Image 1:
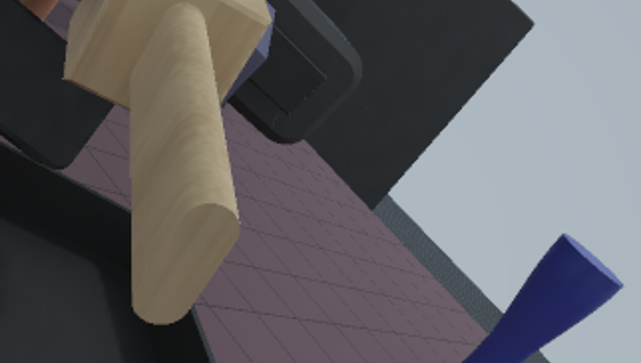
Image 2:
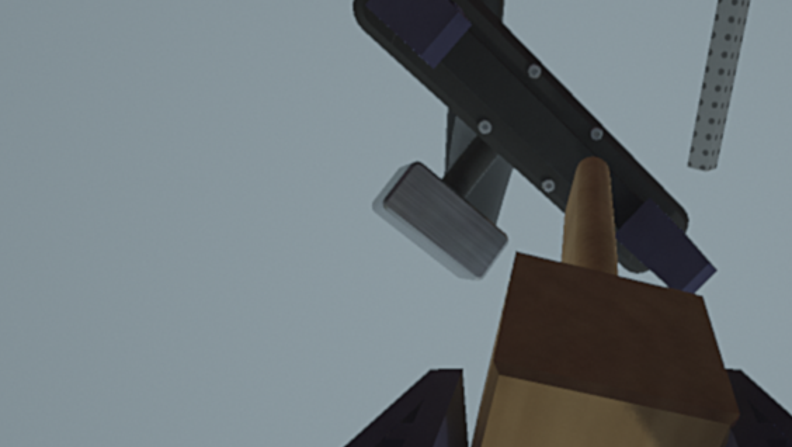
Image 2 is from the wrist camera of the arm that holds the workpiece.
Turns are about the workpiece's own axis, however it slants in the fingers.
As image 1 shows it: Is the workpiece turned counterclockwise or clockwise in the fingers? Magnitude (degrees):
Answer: 15° counterclockwise

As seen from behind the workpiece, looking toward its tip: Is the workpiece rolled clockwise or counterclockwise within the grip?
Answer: Clockwise

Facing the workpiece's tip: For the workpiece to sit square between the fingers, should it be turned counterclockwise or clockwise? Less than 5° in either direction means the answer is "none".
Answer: Clockwise

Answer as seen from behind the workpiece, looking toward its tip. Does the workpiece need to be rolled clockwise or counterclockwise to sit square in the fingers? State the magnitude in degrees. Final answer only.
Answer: 15° counterclockwise
